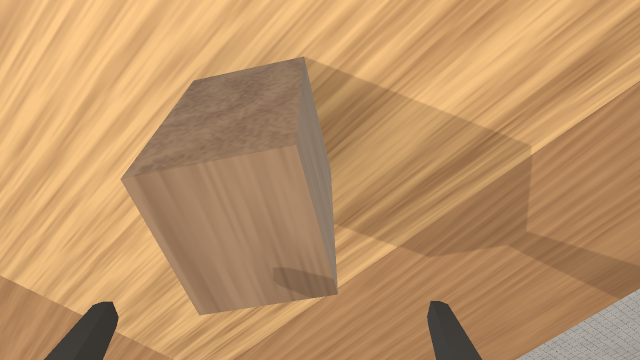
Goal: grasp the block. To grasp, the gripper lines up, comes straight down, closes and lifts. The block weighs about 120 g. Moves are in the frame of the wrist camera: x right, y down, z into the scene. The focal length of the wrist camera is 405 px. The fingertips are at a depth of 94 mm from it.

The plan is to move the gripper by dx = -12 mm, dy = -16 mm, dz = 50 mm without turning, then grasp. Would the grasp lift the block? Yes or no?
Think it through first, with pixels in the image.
Open fingertips: (153, 218) and (358, 218)
Their height above the table: 50 mm
Way in: clear.
The fingers overlap it by 25 mm from their tips.
Width at the pads: 49 mm
Once gripped, the pads press on it about 10° from head-on.
Weight: about 120 g
Center of mass: (256, 173), 11 mm horizontally from the middle of where it's gripped
The pads can hold that.
Answer: Yes
